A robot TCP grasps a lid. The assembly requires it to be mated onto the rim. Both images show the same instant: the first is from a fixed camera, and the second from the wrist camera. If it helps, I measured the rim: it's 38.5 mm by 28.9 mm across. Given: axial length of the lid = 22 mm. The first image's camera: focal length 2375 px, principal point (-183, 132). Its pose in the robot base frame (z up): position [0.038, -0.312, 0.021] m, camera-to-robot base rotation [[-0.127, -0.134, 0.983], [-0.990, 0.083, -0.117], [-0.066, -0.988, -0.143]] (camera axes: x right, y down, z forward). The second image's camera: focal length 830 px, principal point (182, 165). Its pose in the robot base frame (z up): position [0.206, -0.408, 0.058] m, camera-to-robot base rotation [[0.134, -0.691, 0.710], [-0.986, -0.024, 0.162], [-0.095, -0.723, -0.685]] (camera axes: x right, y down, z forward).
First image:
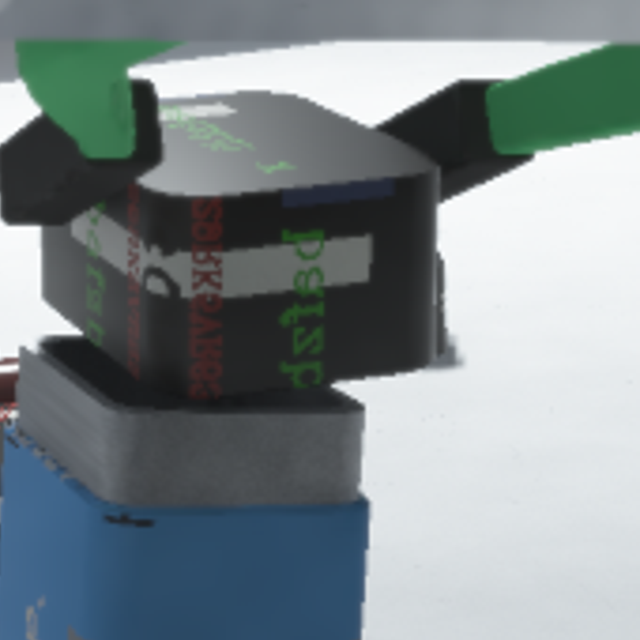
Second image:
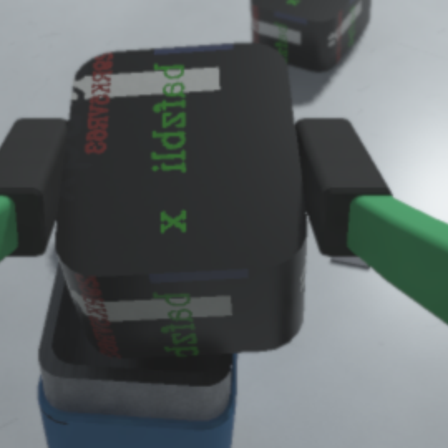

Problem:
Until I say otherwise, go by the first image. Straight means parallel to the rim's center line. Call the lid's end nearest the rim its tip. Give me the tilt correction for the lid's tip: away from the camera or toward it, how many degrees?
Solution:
Toward the camera, 7°

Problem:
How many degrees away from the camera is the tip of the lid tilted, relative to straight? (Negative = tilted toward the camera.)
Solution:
7°

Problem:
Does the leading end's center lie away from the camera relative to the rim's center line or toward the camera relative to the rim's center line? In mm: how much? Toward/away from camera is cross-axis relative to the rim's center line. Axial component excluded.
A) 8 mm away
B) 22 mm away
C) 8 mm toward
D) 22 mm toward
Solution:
A

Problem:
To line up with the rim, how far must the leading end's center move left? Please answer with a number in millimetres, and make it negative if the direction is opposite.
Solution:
5

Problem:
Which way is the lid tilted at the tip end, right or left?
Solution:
Right

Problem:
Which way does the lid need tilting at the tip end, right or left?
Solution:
Left

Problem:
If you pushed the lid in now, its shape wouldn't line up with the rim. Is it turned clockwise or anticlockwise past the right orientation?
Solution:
It's turned anticlockwise past it.

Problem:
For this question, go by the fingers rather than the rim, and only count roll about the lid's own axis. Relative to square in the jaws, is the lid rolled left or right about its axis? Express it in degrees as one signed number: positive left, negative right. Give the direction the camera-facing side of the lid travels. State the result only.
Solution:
0
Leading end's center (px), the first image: (228, 326)
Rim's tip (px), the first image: (184, 372)
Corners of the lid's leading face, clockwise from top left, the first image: (25, 289), (279, 260), (456, 368), (167, 405)
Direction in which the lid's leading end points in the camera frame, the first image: [0.03, 0.97, 0.24]
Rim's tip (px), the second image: (144, 277)
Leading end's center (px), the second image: (191, 236)
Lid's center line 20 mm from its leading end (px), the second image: (180, 155)
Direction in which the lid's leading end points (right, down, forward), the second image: [0.09, 0.65, 0.75]
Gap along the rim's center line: 4 mm
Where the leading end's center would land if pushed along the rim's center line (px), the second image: (191, 252)
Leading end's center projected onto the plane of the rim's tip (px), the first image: (226, 360)
